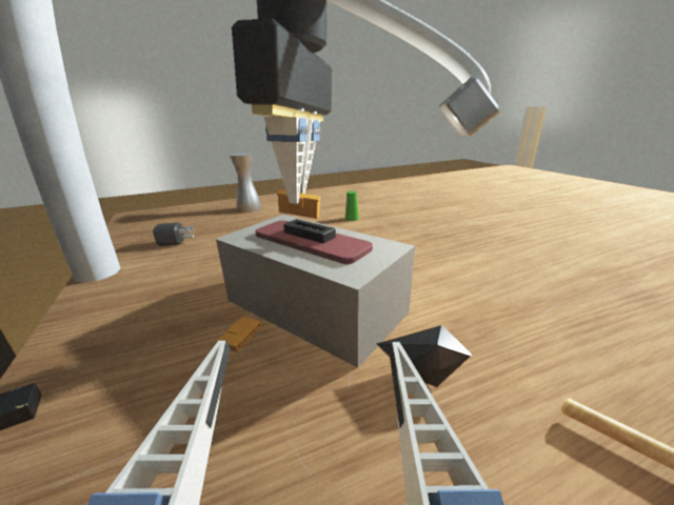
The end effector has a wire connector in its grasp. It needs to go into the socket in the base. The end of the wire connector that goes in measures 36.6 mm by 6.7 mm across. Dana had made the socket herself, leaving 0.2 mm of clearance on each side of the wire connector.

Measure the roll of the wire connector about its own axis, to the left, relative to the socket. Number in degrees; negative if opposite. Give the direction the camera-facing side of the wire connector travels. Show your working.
Across its bottom, its midline runs from (279, 211) to (318, 217)
Matched to the socket, that would run from (284, 207) to (314, 221)
So it's rolled about 24° to the right
So: -24
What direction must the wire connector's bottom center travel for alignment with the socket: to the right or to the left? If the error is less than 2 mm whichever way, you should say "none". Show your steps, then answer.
Bottom at (298, 214), socket at (308, 225)
Gap along the axis ≈ 9.2 mm
Pushed straight in, it lands at (299, 223)
Its miss has a component of 9.0 px to the left
Scale that way ≈ 1.1 px/mm
Offset = 9.0 / 1.1 = 8.2 mm
So: Right
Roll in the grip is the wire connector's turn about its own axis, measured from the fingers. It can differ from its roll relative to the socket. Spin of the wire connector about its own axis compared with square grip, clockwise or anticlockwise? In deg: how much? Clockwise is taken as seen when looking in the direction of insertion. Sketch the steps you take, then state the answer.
Across its bottom, its midline runs from (279, 211) to (318, 217)
Square in the fingers, that would run from (279, 210) to (318, 217)
So it's rolled about 1° anticlockwise
So: Anticlockwise, 1°
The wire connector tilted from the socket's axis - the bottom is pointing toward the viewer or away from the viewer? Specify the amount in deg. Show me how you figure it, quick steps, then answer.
If it were straight, the wire connector would be seen about 73° from end-on
It's seen about 61° from end-on
Its tail end leans 73 - 61 = 12° toward the viewer, so its bottom points away from the viewer
So: Away, 12°
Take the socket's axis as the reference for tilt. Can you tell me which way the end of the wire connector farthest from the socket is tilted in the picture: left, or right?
Right
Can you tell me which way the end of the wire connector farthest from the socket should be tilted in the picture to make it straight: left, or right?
Left
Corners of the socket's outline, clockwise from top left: (291, 223), (296, 221), (327, 228), (322, 231)
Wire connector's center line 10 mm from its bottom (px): (298, 204)
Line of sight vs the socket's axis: 70°
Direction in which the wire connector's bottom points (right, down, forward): [-0.06, 0.81, 0.59]
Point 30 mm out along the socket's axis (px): (306, 193)
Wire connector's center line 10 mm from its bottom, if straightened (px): (298, 203)
